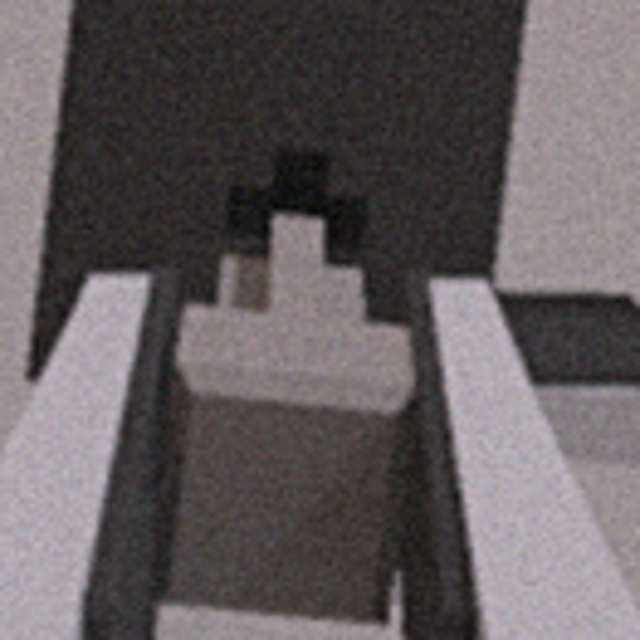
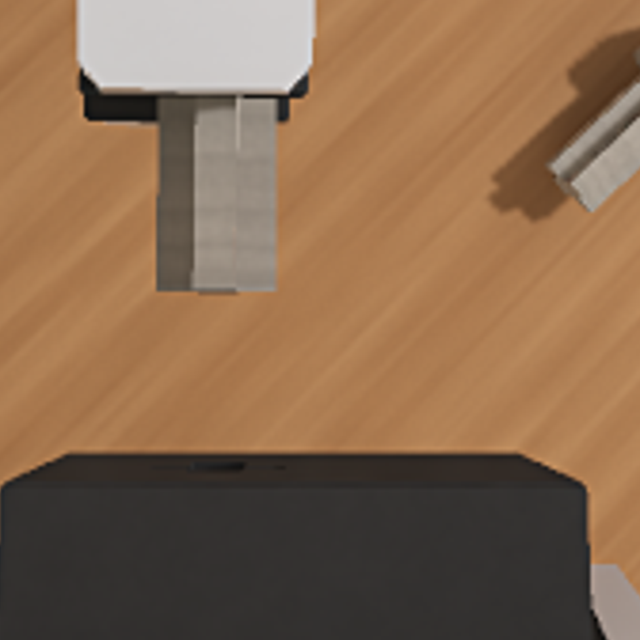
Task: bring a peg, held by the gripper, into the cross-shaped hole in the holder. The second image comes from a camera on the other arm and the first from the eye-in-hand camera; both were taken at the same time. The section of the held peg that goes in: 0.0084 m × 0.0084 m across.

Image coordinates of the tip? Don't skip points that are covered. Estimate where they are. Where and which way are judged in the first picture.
(289, 286)
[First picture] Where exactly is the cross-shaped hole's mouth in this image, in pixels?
(295, 219)
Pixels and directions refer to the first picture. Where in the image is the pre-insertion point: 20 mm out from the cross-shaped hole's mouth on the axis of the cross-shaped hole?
(292, 335)
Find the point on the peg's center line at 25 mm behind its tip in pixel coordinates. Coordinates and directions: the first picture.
(284, 468)
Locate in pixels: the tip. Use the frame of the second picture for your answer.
(216, 291)
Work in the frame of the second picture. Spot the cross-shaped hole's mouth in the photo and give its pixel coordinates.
(216, 466)
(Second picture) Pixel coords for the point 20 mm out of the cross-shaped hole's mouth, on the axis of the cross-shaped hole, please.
(219, 177)
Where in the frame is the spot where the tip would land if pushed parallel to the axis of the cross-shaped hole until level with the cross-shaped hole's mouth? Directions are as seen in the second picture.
(214, 466)
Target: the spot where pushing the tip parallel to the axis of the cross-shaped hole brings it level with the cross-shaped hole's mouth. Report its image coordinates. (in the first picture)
(291, 221)
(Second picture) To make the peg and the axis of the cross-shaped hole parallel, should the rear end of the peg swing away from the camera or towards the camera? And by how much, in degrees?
0.0°
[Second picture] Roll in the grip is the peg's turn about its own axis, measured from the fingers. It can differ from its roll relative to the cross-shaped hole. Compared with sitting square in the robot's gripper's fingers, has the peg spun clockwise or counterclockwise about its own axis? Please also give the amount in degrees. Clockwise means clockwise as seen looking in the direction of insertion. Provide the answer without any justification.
clockwise, 5.2°
